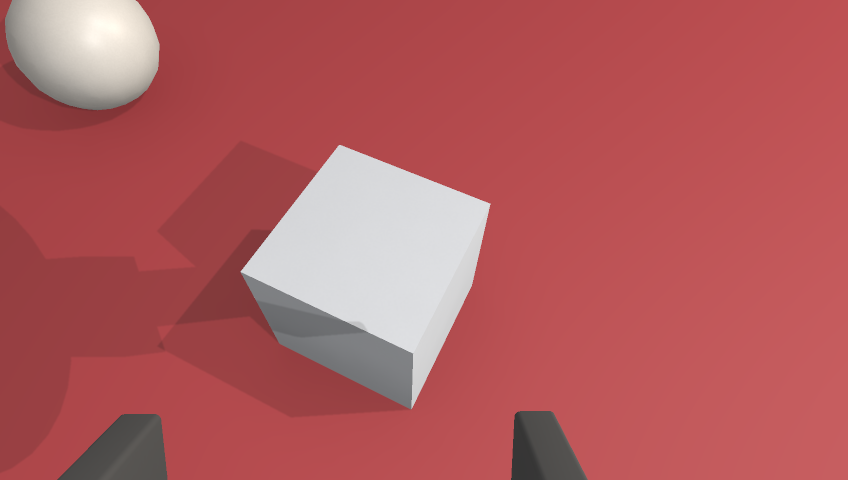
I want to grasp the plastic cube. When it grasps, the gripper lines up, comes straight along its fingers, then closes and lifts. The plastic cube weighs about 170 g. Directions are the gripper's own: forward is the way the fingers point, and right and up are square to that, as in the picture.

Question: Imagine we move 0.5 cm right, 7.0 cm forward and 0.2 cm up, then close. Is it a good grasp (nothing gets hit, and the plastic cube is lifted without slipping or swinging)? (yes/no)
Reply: no

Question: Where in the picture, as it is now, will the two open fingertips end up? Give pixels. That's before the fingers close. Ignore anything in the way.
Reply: (283, 309) and (484, 309)

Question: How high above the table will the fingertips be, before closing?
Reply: 4.1 cm

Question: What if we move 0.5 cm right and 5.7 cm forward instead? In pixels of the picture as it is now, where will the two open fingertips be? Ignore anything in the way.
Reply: (274, 330) and (491, 329)

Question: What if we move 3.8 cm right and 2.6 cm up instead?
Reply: (374, 317) and (726, 316)

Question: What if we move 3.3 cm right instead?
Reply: (346, 445) and (681, 442)
